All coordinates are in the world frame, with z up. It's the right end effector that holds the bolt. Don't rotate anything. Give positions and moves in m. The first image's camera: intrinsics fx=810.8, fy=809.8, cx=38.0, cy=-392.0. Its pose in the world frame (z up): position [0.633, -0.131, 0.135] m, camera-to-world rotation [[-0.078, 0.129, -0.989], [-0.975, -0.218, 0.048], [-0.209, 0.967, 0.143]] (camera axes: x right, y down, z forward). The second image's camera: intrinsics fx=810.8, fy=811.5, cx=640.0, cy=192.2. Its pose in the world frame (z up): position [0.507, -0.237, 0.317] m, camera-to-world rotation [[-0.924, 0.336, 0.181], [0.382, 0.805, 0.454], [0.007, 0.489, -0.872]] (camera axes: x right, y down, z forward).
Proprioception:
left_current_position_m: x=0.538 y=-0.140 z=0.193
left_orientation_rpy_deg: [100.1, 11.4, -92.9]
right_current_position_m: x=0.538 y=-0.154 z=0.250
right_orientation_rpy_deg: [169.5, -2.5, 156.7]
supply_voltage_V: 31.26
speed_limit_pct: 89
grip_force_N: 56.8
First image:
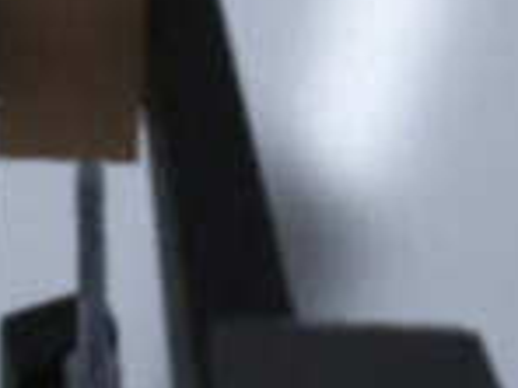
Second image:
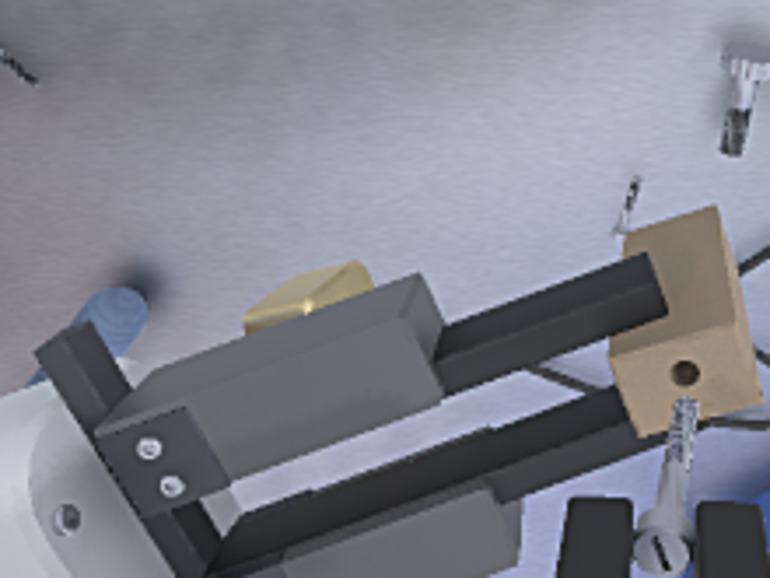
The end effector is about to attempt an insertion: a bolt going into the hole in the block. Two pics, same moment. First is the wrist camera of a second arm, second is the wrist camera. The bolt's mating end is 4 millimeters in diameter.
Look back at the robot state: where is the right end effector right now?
x=0.538 y=-0.154 z=0.250
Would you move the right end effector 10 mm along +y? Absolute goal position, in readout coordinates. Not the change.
x=0.538 y=-0.144 z=0.250
